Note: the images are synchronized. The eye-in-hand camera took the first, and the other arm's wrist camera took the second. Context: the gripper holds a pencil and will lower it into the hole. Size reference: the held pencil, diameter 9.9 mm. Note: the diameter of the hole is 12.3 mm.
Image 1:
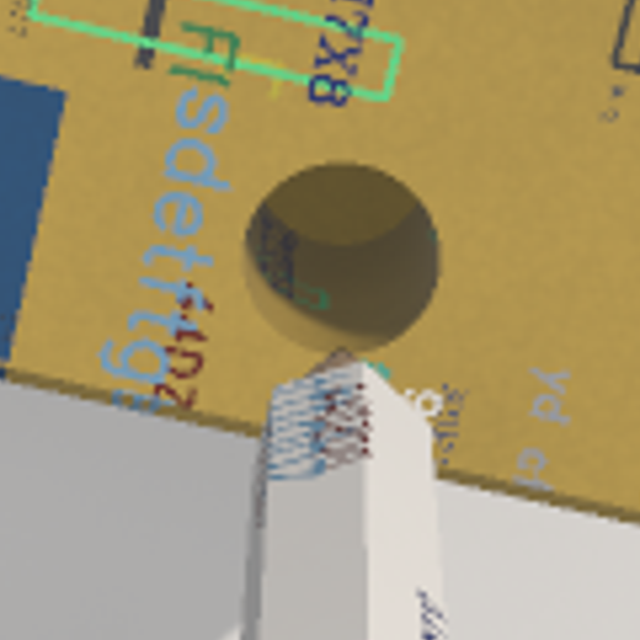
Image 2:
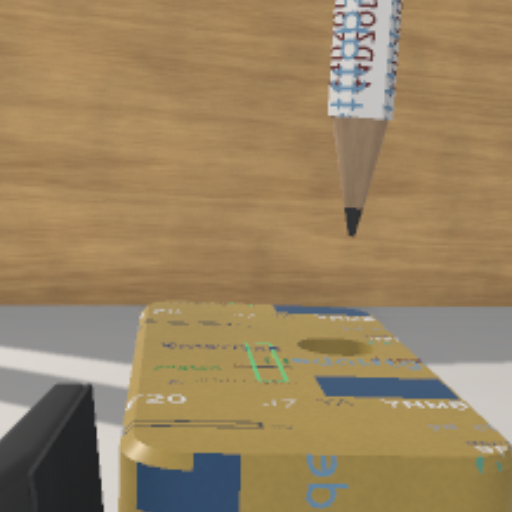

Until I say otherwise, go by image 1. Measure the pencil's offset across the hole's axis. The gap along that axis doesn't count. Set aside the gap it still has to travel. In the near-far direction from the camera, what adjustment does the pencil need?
Move it nearer the camera.
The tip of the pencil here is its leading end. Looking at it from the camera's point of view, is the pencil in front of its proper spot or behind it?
behind
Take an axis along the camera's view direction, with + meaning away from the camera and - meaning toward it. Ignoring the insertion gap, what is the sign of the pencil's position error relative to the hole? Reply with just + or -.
+
